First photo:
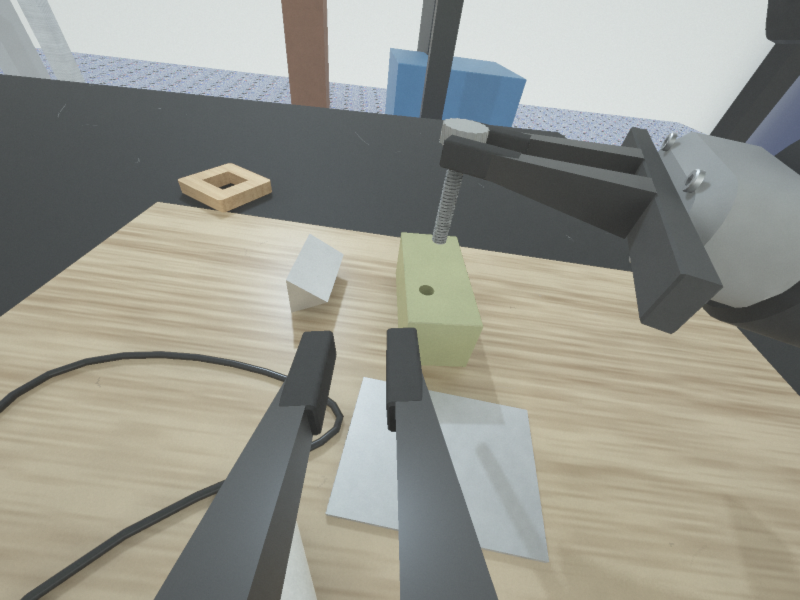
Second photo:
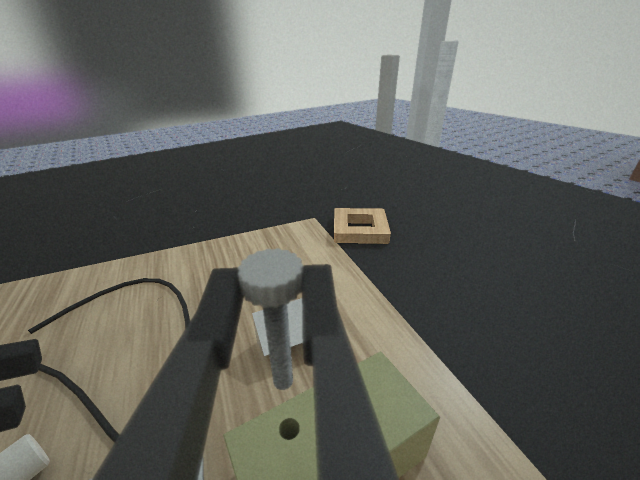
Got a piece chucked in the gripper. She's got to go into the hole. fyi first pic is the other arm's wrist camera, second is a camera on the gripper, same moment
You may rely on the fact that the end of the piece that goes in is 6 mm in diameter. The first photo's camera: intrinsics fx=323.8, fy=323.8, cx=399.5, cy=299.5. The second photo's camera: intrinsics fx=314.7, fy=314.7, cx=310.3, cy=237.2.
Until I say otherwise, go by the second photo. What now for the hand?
It's lined up and straight, so slide it straight in.
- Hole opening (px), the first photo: [426, 290]
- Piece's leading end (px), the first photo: [438, 240]
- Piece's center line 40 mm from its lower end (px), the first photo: [464, 131]
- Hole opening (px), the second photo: [289, 428]
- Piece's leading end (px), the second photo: [283, 381]
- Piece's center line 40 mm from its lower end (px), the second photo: [271, 272]
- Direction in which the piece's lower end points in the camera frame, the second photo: [0.02, 0.85, 0.53]
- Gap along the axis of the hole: 27 mm
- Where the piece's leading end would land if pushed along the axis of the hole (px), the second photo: [288, 429]
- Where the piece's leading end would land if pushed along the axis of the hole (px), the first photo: [427, 290]
